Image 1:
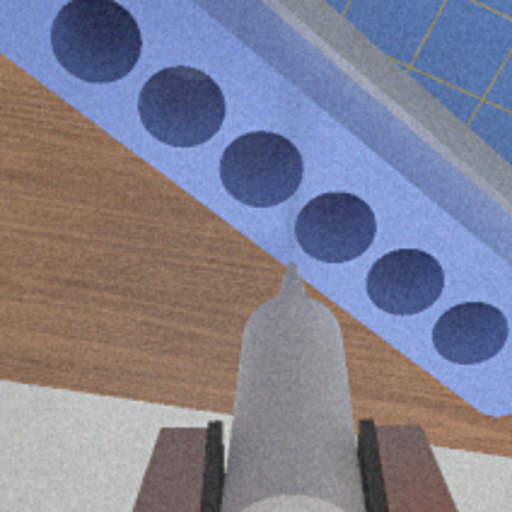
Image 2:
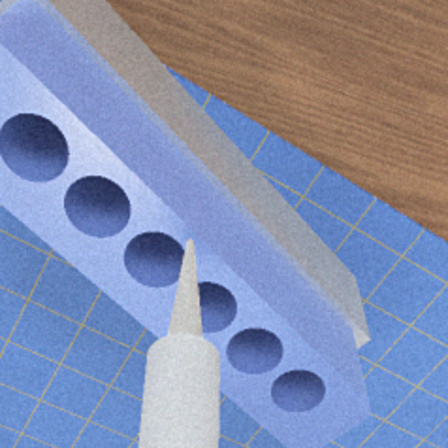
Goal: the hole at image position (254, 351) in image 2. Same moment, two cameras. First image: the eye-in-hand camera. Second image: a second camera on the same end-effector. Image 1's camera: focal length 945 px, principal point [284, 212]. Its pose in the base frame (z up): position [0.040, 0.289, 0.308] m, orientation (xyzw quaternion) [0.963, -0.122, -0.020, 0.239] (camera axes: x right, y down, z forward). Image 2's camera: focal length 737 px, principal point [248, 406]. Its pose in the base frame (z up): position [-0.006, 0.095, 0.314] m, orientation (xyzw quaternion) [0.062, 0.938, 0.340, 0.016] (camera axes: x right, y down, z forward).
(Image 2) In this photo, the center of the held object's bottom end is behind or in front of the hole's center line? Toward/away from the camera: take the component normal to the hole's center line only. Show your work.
Image 2: leading end at [190, 242], hole at [254, 351]
Image 1: leading end at [292, 265], hole at [181, 107]
Let g be the gap along the axis, d the offset away from image 2's camera, and s the offset to the right in image 2
s ≈ -19.2 mm
In image 2 it looks -29.9 mm out along the axis: 0.58 g + 0.81 d + 0.06 s = -29.9
In image 1 it looks 27.9 mm out along the axis: 0.37 g - 0.88 d + 0.29 s = 27.9
Solving: g = 2.2 mm, d = -37.1 mm
Answer: In front

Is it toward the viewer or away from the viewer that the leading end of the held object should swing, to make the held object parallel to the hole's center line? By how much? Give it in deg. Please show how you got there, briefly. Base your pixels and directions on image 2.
If it were straight, the held object would be seen about 28° from end-on
It's seen about 40° from end-on
Its back end leans 40 - 28 = 12° away from the viewer, so its leading end points toward the viewer
Answer: 12° away
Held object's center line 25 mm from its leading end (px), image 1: [292, 307]
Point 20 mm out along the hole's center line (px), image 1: [173, 148]
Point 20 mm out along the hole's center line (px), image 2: [256, 392]
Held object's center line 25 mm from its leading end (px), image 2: [186, 308]
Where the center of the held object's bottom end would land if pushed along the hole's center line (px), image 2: [190, 238]
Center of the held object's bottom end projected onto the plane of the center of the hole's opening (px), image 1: [291, 260]

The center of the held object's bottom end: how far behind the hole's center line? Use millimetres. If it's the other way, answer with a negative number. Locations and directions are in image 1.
33.9

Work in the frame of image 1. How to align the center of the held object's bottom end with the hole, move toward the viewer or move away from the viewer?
Toward

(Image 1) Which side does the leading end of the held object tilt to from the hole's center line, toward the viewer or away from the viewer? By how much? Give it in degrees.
13° away

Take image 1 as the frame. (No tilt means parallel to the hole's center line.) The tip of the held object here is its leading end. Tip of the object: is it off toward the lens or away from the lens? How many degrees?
Away from the lens, 13°
